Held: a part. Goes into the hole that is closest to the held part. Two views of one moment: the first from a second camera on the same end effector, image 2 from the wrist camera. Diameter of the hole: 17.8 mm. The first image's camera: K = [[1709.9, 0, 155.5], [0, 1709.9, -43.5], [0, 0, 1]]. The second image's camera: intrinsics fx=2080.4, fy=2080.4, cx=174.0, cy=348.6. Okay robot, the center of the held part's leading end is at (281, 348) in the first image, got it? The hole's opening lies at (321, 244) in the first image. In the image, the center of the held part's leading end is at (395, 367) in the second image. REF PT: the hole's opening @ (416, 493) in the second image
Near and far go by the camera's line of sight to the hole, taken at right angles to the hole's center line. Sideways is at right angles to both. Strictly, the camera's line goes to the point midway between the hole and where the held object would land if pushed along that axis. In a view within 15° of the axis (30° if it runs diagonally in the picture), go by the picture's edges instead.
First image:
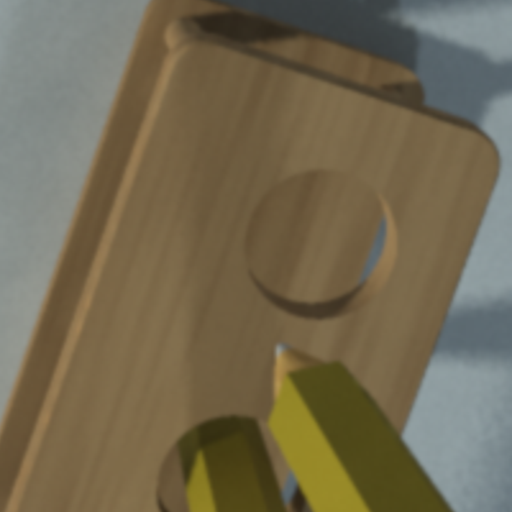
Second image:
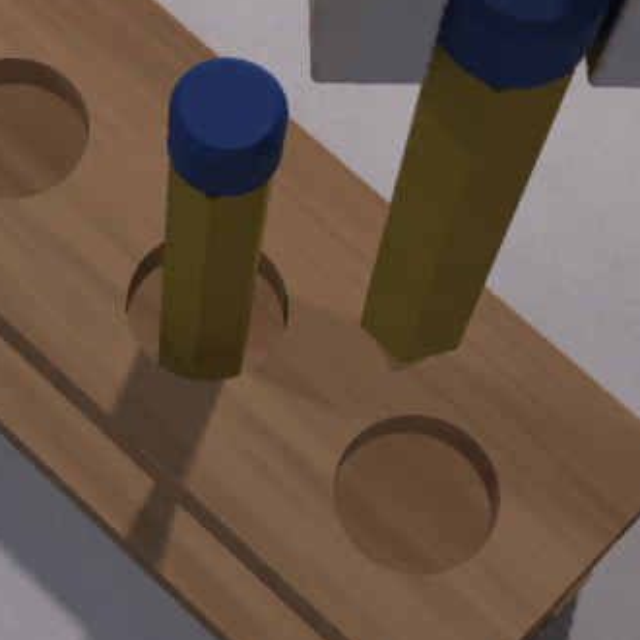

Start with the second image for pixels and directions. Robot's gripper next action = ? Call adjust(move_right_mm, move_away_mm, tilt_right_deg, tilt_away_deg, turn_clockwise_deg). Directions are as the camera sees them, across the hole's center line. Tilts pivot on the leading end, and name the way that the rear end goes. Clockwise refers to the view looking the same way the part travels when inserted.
adjust(6.9, -6.7, 0, 4, 0)
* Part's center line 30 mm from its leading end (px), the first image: (351, 460)
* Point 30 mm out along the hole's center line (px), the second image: (460, 398)
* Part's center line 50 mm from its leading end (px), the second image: (458, 181)
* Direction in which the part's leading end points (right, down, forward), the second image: [0.00, 0.30, 0.95]
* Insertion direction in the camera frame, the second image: [-0.03, 0.36, 0.93]
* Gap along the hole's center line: 14.3 mm
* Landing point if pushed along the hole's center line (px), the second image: (378, 414)
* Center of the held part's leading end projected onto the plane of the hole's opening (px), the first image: (264, 305)
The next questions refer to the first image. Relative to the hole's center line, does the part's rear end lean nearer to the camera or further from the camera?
Further
